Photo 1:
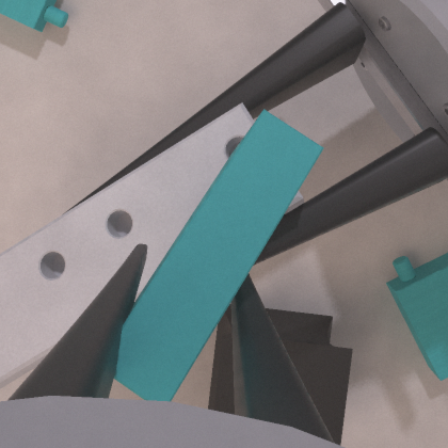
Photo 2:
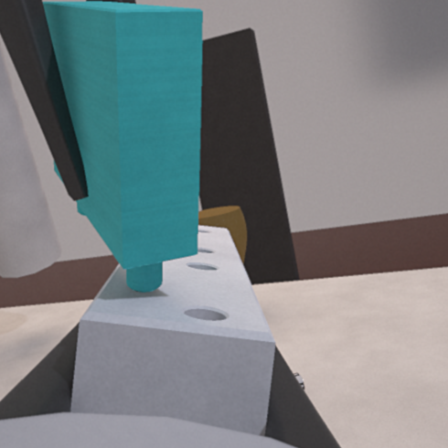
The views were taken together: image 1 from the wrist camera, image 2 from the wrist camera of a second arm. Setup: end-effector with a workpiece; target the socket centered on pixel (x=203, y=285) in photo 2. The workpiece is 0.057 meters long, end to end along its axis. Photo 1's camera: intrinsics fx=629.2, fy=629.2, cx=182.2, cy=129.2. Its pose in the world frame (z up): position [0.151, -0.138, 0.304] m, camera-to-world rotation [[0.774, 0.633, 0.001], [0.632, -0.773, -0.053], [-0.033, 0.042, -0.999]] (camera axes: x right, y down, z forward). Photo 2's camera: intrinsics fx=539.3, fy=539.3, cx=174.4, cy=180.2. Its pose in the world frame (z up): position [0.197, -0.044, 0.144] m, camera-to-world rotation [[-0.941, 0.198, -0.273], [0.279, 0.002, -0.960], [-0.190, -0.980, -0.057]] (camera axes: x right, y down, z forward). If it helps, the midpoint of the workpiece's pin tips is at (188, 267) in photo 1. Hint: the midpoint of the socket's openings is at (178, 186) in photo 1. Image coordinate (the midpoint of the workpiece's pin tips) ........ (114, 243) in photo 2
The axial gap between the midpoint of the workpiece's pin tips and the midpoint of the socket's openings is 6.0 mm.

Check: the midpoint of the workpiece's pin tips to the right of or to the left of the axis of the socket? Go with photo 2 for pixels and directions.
Left
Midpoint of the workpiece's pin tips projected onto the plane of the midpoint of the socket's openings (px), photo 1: (192, 267)
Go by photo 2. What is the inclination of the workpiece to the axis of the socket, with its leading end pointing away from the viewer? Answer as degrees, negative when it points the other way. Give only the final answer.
+17
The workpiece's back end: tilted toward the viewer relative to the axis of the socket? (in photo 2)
Yes
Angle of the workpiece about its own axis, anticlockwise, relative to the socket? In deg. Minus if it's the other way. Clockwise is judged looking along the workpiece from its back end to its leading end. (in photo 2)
+27
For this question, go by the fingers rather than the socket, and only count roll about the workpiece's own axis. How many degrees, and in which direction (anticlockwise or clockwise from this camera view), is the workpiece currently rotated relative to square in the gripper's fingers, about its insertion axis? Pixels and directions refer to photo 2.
26°, clockwise
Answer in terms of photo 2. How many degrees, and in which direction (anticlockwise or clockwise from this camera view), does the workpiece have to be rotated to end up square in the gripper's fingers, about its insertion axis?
26°, anticlockwise
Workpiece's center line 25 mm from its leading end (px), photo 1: (199, 261)
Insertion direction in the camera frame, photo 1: [0.20, 0.20, 0.96]
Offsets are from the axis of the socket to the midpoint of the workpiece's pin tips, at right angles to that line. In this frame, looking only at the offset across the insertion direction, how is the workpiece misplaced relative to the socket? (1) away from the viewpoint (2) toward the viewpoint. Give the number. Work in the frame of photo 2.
1
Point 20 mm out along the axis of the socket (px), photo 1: (163, 178)
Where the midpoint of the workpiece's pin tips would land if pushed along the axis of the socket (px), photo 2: (111, 266)
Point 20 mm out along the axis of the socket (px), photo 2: (213, 200)
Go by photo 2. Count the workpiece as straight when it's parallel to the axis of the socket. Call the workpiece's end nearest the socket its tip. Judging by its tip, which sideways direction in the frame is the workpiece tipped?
Right
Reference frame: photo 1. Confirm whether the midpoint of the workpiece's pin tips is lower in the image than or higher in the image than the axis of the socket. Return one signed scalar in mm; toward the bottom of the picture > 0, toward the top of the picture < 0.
+24.1
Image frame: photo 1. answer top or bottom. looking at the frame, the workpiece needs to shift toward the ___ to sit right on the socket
top
